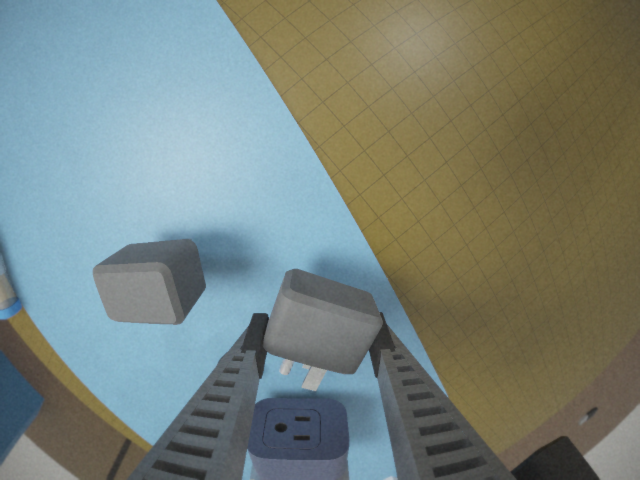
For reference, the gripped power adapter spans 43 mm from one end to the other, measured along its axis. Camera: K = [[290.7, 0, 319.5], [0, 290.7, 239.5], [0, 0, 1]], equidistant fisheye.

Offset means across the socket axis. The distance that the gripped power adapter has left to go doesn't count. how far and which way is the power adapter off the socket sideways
5 mm right

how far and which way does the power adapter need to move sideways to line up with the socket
5 mm left

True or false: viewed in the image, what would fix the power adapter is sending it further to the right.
False

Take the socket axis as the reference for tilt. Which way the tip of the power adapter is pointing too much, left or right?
It points too much to the left.

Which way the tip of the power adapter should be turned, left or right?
It should be turned to the right.
